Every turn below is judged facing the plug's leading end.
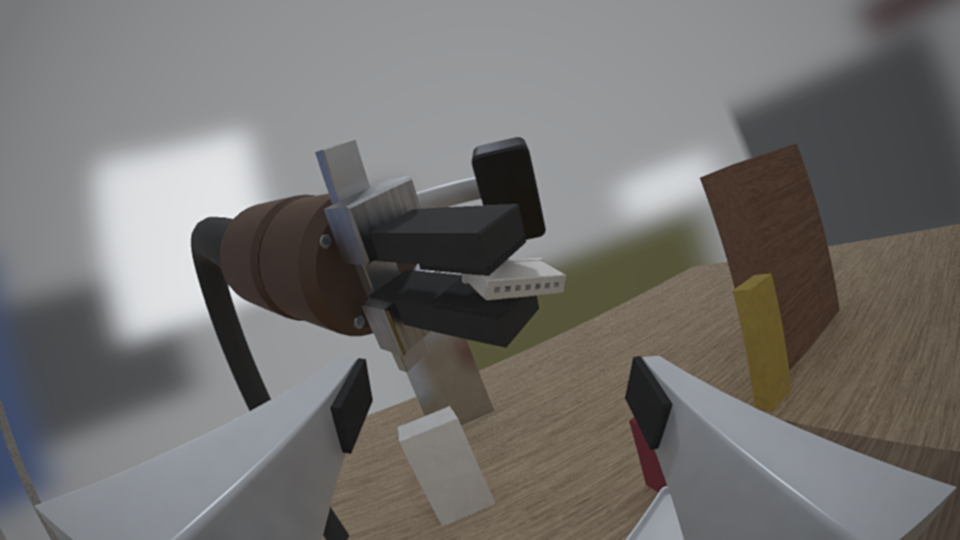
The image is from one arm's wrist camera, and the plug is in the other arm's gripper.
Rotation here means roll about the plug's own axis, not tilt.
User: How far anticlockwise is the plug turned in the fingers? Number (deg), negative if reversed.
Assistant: -19
